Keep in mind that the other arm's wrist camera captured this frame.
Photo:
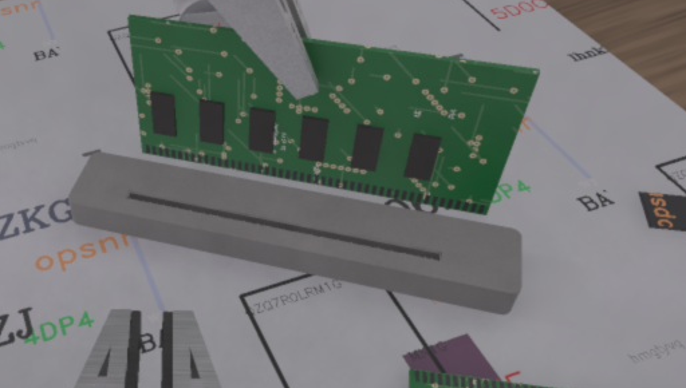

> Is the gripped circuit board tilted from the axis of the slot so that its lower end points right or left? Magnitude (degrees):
0°

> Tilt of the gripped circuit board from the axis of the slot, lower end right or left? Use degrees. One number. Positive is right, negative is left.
0

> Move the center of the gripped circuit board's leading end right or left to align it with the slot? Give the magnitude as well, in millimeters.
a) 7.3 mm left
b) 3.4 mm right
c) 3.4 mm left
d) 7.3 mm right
a

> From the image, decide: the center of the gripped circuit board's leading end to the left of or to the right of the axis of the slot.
right

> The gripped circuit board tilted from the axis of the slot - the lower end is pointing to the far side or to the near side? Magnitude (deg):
0°

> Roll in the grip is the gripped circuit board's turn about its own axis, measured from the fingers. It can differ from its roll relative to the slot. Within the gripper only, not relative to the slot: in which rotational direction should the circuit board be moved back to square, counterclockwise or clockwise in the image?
Counterclockwise

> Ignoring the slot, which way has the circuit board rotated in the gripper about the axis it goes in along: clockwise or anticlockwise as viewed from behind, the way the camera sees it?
clockwise

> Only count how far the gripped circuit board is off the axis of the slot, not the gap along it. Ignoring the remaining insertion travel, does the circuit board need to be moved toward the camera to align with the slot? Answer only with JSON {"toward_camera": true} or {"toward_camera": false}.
{"toward_camera": false}

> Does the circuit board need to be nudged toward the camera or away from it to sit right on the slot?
Away from it
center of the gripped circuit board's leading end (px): (304, 181)
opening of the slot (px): (276, 223)
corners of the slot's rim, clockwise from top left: (134, 192), (434, 251), (433, 258), (131, 197)
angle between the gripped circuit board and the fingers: 28°
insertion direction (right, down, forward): [0.06, 0.69, 0.72]
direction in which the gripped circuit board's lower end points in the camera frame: [0.06, 0.69, 0.72]
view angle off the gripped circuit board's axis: 45°
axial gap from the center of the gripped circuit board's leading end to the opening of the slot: 24.5 mm
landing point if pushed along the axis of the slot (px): (298, 236)
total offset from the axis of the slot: 8.6 mm
